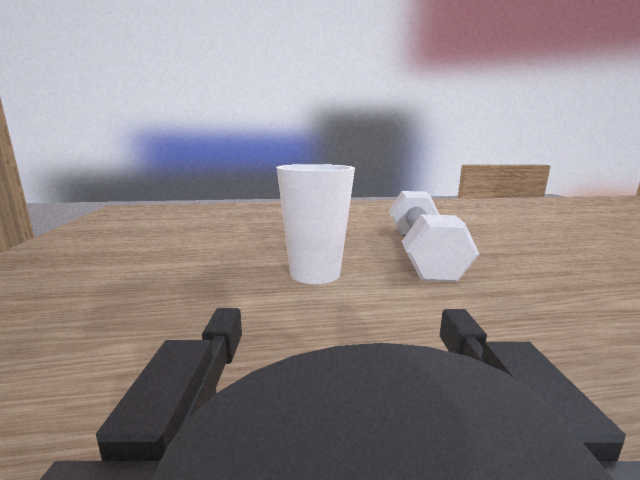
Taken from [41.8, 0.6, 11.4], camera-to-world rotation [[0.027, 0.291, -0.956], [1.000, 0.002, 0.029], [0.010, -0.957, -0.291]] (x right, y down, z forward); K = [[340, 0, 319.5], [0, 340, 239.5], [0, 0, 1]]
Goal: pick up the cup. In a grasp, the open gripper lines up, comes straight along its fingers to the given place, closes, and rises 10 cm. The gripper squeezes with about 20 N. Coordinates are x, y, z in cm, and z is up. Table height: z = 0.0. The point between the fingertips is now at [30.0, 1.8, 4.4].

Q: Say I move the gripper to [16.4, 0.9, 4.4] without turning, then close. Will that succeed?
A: No.

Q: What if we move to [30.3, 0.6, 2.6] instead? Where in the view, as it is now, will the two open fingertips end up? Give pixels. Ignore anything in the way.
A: [213, 367] and [409, 368]

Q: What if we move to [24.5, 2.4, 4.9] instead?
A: [272, 260] and [415, 261]

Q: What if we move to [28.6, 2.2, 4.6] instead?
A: [258, 302] and [439, 303]
